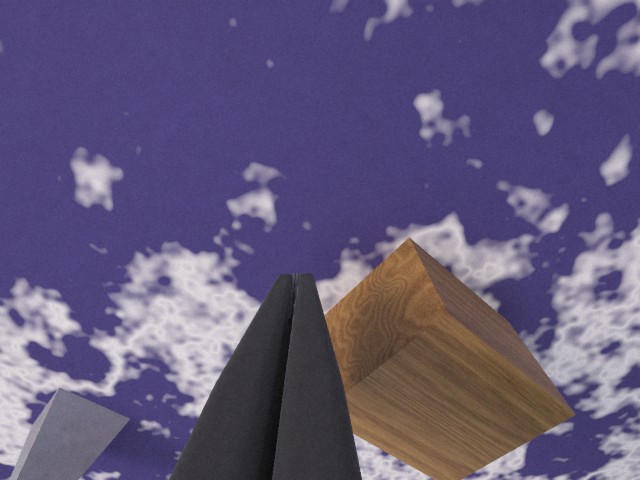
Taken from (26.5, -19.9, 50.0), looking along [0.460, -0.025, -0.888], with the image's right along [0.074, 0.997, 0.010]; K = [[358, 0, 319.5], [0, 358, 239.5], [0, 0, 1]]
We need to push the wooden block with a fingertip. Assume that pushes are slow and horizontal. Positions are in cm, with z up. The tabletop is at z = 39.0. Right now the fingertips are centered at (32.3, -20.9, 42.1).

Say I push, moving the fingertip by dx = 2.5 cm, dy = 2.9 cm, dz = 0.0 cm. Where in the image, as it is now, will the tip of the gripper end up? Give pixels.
(400, 359)

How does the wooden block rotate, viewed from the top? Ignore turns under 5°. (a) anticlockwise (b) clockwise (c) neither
c

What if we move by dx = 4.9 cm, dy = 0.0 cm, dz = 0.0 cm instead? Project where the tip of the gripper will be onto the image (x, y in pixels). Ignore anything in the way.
(312, 417)
